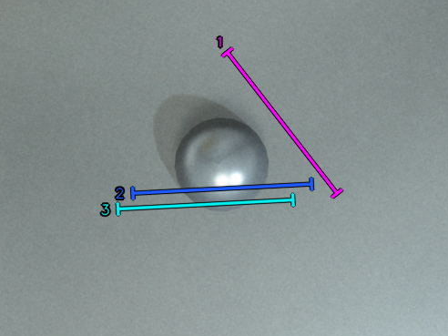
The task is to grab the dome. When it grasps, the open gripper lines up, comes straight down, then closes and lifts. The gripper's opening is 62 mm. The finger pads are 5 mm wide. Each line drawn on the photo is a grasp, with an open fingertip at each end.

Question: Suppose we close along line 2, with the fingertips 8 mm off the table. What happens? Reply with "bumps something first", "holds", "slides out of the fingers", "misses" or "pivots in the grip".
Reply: slides out of the fingers
